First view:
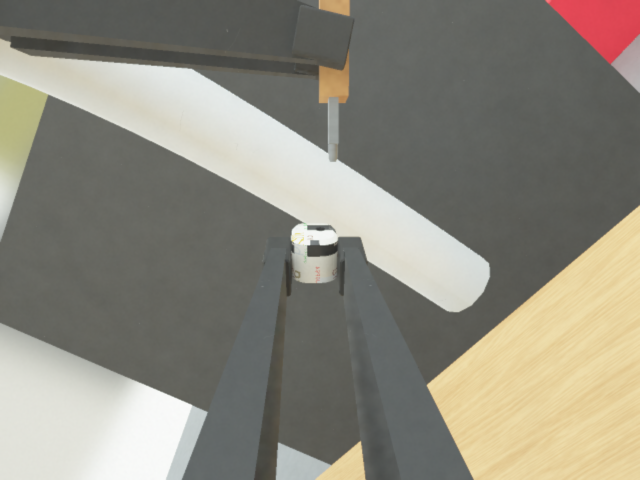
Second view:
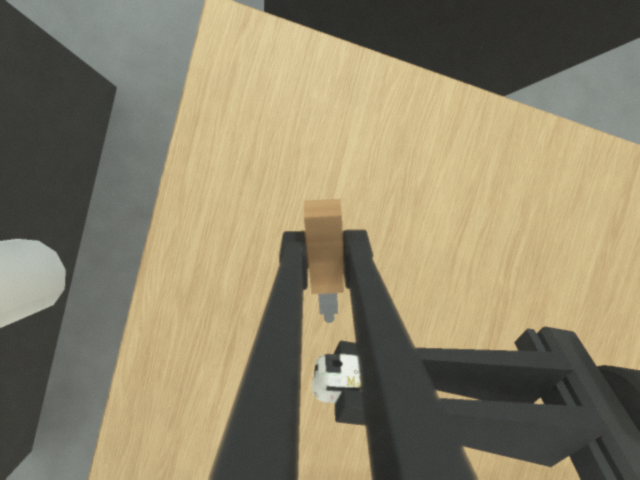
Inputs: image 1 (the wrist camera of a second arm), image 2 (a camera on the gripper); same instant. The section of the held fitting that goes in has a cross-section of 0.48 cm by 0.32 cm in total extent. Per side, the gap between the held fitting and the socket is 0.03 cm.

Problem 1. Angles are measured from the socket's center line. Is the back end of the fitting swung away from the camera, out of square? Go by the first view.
Yes
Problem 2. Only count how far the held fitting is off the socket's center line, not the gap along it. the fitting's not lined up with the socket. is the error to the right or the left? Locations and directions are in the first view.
to the right
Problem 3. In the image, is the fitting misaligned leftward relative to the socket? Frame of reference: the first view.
No
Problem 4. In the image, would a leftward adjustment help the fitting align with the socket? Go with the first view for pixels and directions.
Yes
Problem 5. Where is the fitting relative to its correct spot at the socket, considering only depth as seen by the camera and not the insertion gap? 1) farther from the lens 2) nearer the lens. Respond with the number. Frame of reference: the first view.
1
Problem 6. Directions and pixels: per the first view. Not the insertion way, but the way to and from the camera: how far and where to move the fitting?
7.4 mm closer to the camera
